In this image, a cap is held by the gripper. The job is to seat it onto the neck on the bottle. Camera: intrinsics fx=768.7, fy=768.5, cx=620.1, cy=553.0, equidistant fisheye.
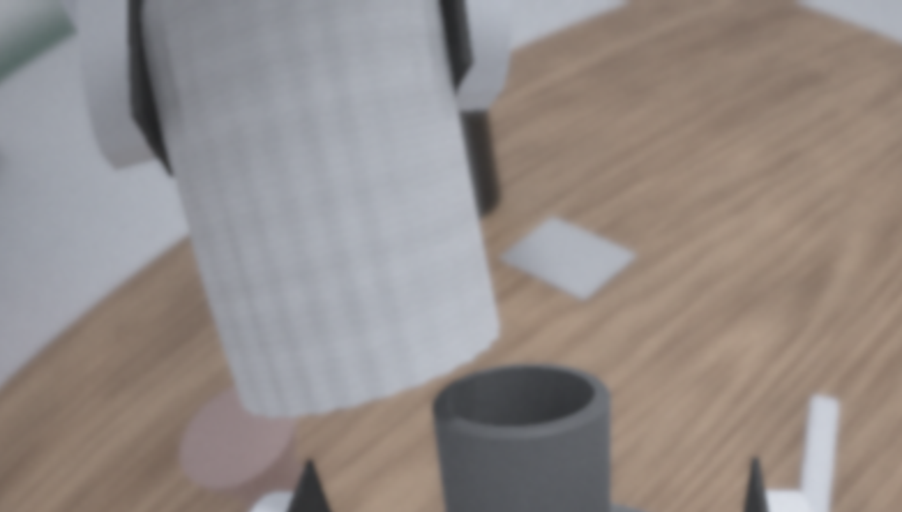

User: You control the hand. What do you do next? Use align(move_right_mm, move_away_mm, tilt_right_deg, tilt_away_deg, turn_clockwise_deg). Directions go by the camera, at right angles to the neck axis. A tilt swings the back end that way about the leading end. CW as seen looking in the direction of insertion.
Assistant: align(11.8, -0.5, 7, -3, 0)
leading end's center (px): [368, 358]
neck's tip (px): [520, 394]
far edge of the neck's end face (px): [510, 362]
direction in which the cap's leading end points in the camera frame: [0.13, 0.82, 0.55]
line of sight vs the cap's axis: 75°
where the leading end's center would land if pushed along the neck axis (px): [376, 409]
